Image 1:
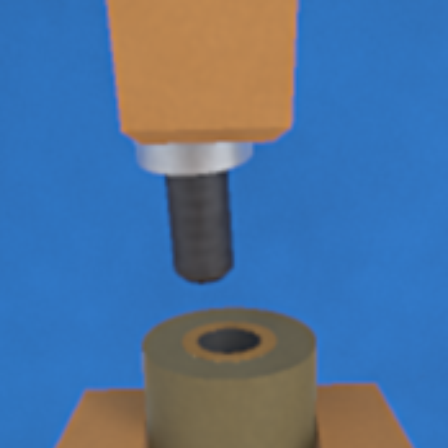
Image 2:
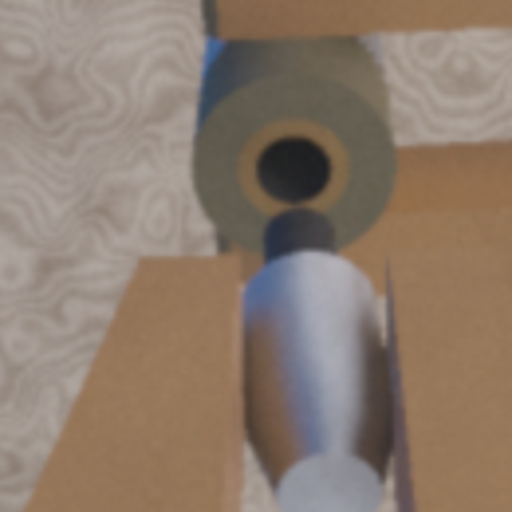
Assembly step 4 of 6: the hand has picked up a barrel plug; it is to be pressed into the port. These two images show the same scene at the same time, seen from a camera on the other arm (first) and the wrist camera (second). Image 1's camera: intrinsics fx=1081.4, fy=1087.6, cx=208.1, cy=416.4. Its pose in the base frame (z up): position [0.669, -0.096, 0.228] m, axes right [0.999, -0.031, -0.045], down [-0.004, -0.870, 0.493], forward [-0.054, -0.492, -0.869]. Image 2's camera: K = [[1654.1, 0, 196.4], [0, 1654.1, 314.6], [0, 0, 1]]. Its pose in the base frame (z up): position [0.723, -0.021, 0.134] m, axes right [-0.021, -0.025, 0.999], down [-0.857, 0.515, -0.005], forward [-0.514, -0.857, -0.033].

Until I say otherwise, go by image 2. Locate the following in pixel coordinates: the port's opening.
(293, 170)

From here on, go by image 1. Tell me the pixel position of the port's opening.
(229, 340)

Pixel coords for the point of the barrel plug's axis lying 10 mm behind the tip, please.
(195, 166)

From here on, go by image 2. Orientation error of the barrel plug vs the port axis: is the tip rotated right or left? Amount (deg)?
3 degrees left

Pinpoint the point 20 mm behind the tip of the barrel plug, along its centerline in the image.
(316, 385)

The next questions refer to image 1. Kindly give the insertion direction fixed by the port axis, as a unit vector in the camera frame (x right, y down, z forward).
[0.03, 0.88, 0.47]

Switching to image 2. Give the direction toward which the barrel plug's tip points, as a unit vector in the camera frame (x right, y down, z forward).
[-0.01, -0.55, 0.84]

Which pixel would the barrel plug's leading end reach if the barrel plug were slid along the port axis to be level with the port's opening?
(297, 193)

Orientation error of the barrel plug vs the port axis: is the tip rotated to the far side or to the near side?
Near side

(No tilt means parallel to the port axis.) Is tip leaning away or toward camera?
toward

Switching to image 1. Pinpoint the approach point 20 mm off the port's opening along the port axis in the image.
(224, 122)

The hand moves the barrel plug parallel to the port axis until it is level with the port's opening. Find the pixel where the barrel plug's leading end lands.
(206, 342)

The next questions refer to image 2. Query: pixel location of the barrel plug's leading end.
(298, 232)

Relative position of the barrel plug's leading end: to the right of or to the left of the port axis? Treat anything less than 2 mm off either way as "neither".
neither

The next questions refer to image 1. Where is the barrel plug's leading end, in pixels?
(204, 275)

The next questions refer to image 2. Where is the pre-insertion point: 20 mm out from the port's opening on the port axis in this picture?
(293, 298)

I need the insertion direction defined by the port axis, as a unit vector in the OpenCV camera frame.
[0.05, -0.51, 0.86]

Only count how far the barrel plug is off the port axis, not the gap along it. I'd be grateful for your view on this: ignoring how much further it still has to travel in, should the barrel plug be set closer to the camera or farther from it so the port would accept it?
closer
